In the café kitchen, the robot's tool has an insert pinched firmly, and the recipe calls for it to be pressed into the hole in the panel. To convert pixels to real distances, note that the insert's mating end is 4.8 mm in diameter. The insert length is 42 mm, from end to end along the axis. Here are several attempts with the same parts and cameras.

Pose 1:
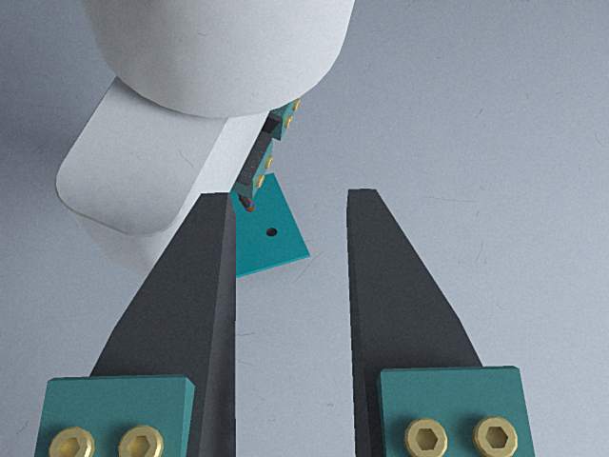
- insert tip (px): (251, 209)
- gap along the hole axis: 12.7 mm

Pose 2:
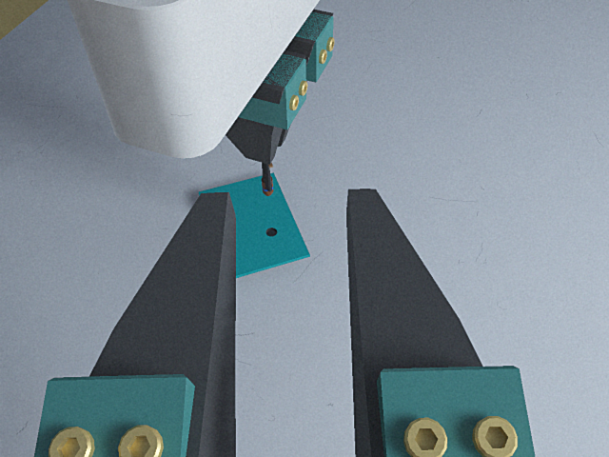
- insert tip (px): (268, 193)
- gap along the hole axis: 27.6 mm

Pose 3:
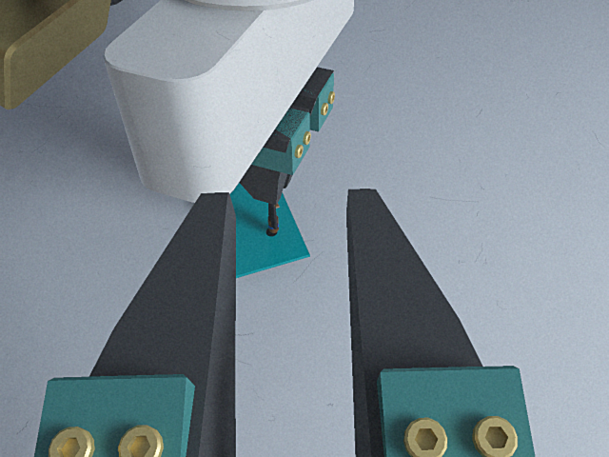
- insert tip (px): (273, 230)
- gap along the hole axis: 1.6 mm

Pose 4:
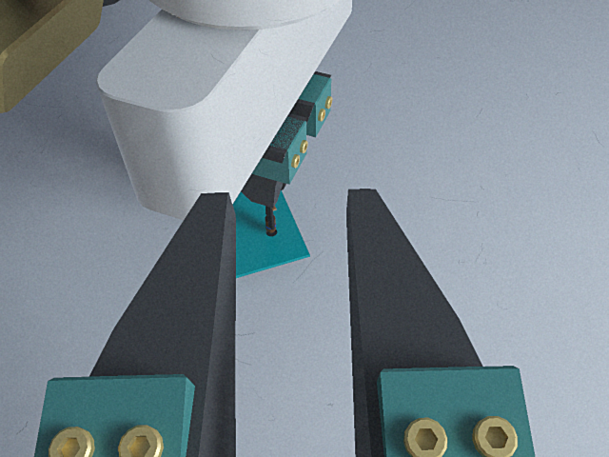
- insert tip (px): (271, 230)
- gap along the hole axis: 1.5 mm

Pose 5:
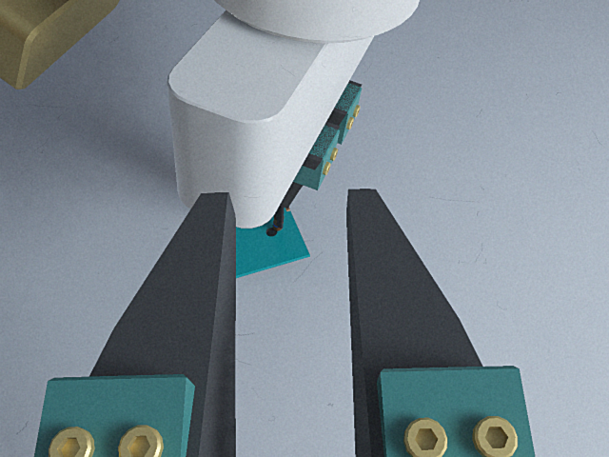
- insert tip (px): (277, 228)
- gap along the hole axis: 0.9 mm

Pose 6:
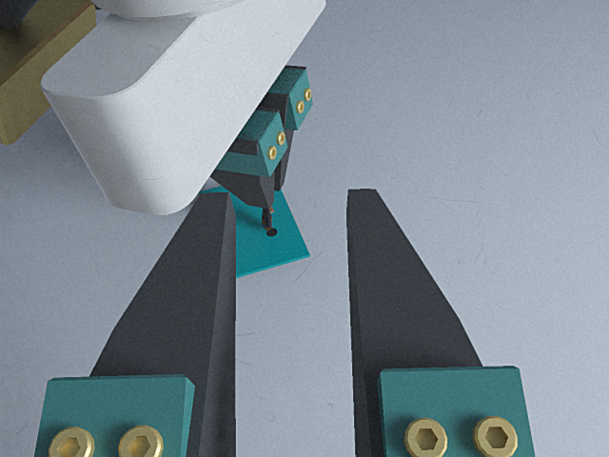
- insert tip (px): (267, 227)
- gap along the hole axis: 1.2 mm

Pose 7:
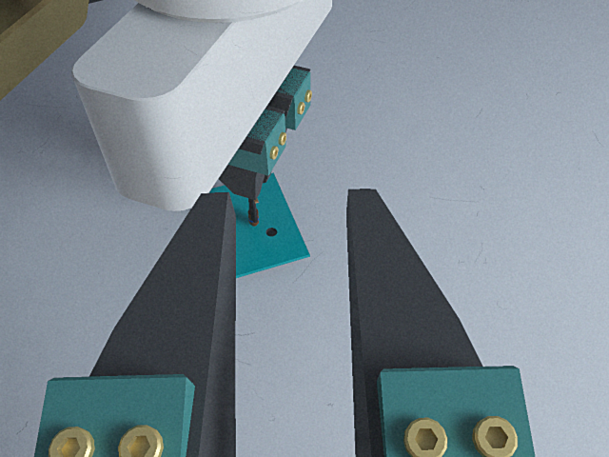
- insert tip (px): (254, 223)
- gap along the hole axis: 0.2 mm

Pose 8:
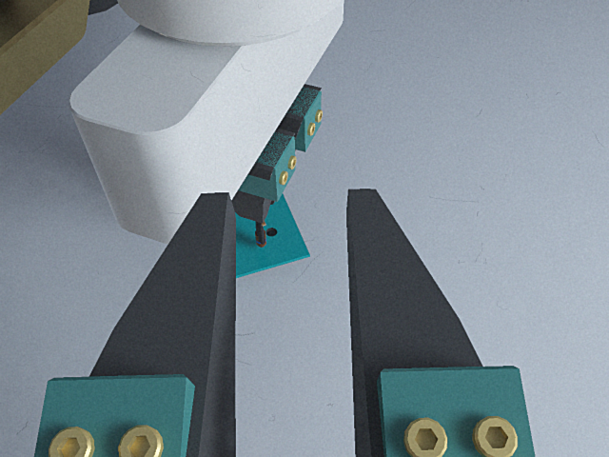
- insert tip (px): (261, 244)
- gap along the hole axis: 2.6 mm
